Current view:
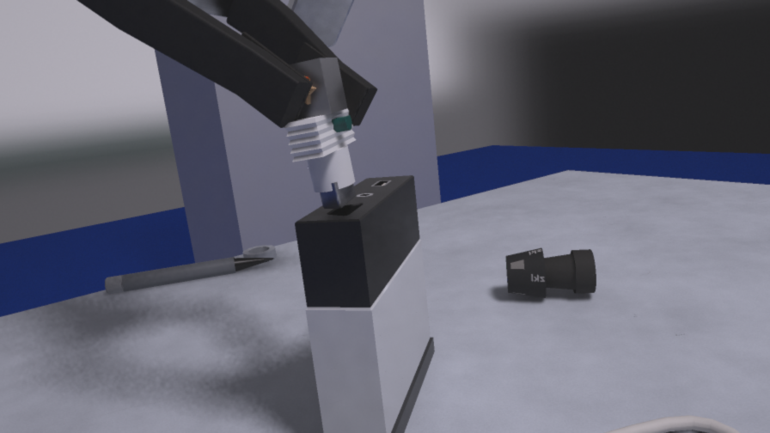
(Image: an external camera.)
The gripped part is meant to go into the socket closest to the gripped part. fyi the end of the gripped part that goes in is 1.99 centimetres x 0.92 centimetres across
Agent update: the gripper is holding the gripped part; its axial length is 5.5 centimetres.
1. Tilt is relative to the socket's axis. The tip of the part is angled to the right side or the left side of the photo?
It is angled to the right side.
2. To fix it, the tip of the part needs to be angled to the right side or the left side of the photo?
It needs to be angled to the left side.
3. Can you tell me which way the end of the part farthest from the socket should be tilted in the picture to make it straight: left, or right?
Right
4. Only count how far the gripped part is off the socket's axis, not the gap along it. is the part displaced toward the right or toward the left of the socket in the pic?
toward the left
